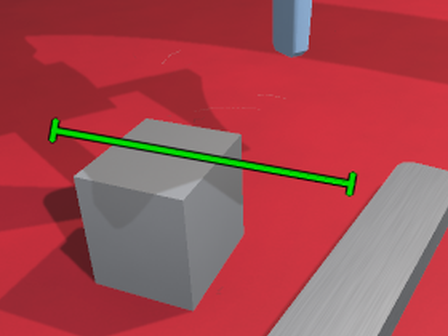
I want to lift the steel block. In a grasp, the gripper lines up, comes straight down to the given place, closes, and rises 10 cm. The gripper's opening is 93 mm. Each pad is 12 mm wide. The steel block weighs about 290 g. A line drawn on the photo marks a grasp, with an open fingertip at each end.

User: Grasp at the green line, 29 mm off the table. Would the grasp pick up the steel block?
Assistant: Yes.
